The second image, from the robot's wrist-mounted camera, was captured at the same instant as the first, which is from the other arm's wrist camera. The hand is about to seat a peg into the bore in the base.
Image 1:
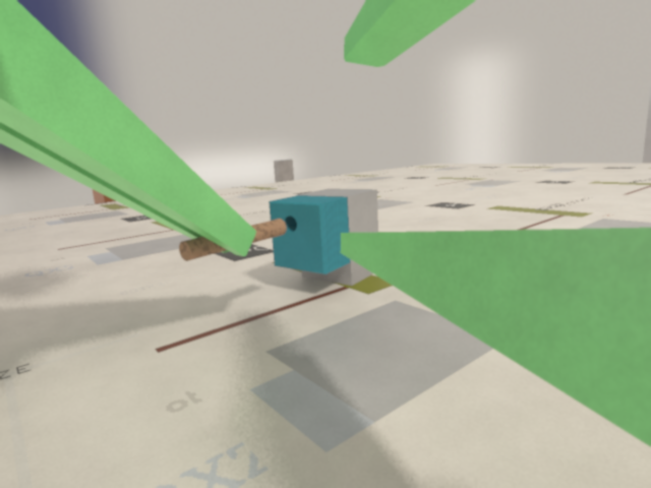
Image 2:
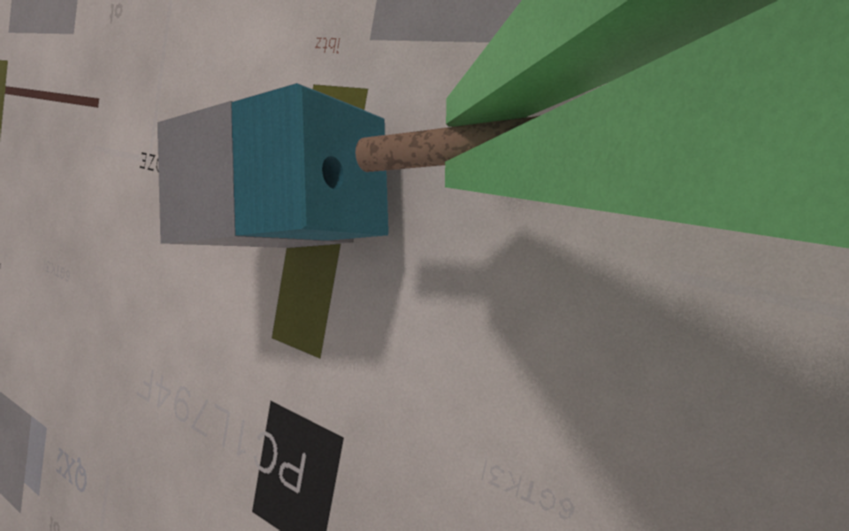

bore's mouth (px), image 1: [290, 223]
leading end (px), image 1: [280, 226]
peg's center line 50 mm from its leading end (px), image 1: [192, 249]
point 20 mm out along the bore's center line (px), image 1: [263, 231]
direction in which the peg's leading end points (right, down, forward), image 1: [0.63, -0.21, 0.75]
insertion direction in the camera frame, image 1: [0.58, -0.22, 0.78]
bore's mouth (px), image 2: [333, 172]
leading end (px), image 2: [366, 154]
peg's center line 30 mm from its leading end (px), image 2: [478, 143]
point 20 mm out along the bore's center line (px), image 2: [398, 161]
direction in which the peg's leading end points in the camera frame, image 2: [-0.86, -0.02, 0.51]
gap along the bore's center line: 11.1 mm
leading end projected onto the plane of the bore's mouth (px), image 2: [331, 161]
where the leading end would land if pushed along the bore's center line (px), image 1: [294, 222]

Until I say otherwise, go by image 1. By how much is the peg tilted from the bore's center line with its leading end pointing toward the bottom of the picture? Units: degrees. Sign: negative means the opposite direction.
1

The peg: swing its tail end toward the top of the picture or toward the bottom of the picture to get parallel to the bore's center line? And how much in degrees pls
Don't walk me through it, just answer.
down, 1°

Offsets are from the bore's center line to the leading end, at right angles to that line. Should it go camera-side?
No.

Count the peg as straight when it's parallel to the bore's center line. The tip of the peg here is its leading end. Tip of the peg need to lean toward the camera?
No

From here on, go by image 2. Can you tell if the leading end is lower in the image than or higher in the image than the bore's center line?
higher
